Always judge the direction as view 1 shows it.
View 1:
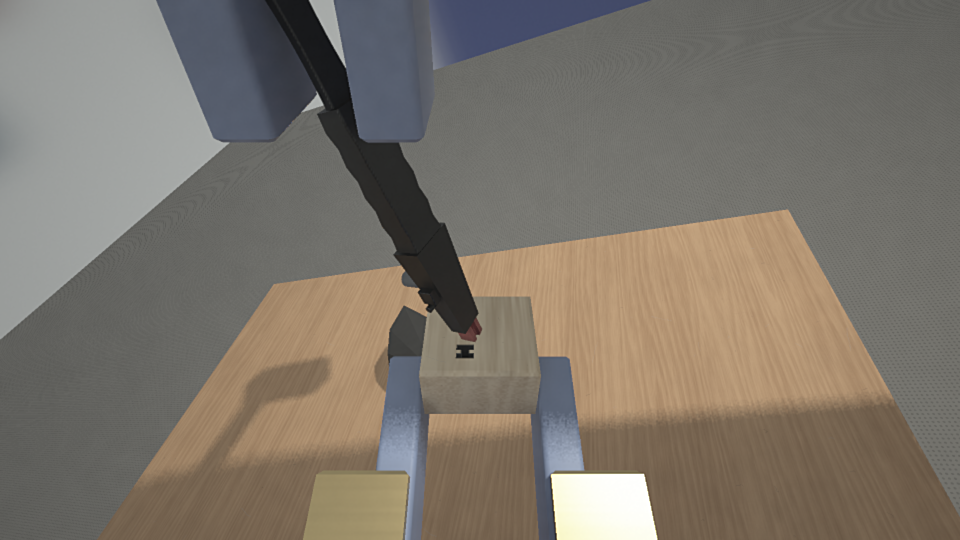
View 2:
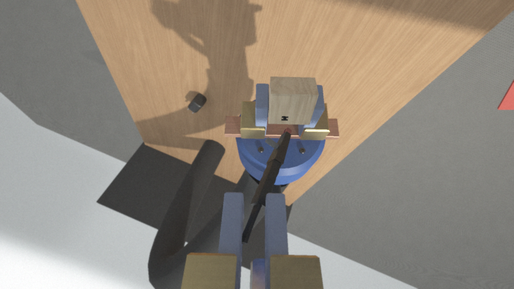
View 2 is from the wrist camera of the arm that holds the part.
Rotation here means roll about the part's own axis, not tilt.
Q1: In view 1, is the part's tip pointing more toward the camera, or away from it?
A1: away
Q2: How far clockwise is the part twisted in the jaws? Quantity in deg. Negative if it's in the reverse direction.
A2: 29.4
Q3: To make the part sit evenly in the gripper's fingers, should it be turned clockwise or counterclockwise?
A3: counterclockwise
